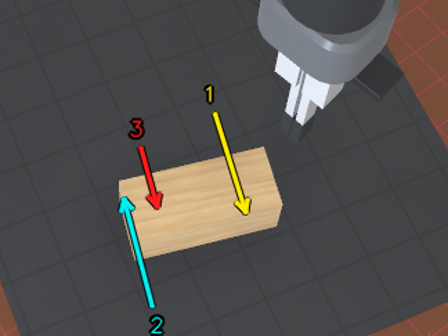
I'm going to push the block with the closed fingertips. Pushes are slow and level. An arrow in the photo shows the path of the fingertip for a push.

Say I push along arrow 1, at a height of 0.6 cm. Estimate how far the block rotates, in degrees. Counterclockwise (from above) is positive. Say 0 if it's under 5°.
-36

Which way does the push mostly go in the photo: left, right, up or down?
down
